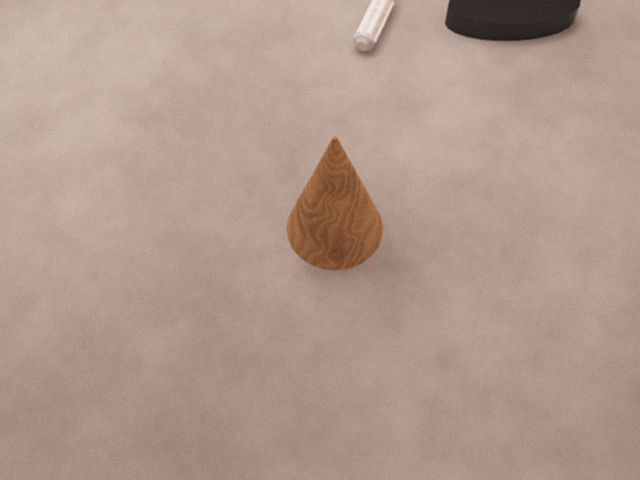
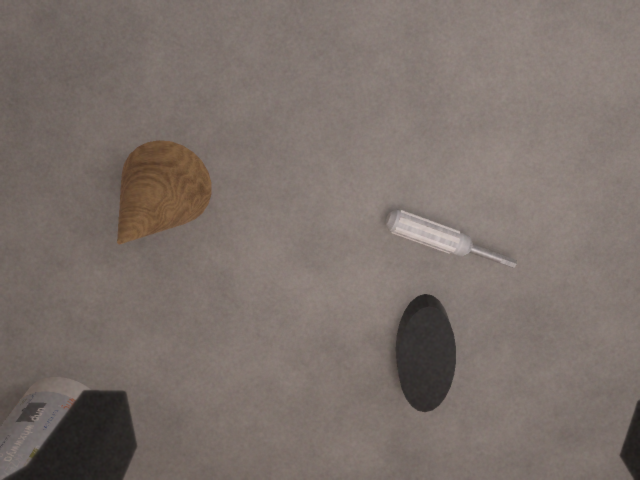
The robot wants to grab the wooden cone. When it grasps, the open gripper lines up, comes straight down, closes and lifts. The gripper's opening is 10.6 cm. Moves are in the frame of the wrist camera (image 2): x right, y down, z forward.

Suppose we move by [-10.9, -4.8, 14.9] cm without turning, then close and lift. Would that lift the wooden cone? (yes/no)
yes
